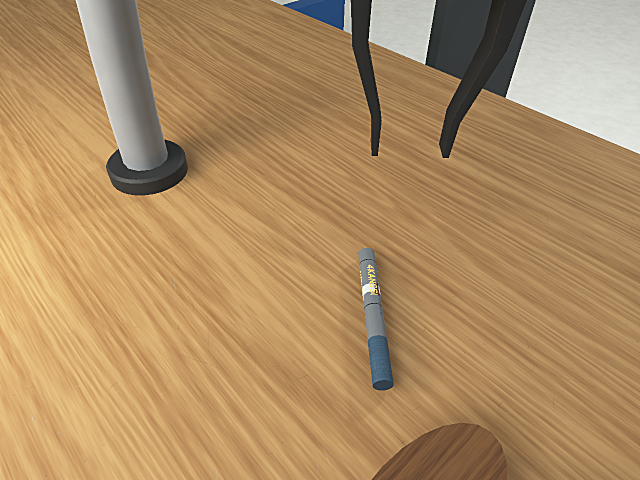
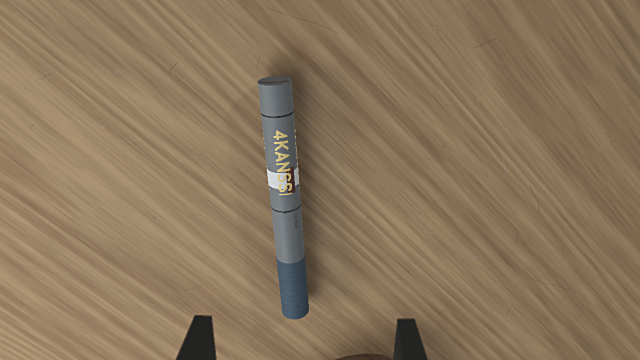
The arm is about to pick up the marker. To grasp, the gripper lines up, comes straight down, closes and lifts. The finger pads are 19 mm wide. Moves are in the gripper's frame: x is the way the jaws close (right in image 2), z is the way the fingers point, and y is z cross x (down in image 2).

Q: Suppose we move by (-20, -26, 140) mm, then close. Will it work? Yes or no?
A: Yes

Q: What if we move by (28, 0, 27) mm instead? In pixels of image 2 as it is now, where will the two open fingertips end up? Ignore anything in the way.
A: (325, 278) and (476, 280)

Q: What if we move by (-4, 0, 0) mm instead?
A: (197, 342) and (376, 345)

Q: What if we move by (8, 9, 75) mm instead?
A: (272, 219) and (388, 221)
